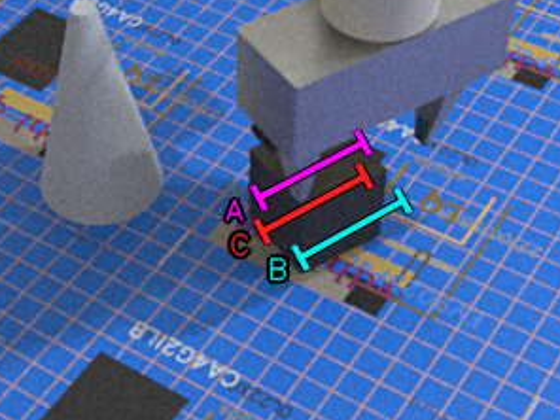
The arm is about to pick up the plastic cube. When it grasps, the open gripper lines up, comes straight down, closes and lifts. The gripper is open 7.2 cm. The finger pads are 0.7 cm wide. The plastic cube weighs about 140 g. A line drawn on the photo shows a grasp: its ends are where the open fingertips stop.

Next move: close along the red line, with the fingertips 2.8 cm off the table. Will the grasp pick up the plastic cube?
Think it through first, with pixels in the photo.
Open fingertips: [262, 231] and [364, 176]
Way in: clear.
The fingers overlap it by 2.6 cm from their tips.
Width at the pads: 5.4 cm
Once gripped, the pads press on it about 5° from head-on.
Weight: about 140 g
Center of mass: [315, 193], 0.6 cm horizontally from the middle of where it's gripped
The pads can hold that.
Answer: Yes.
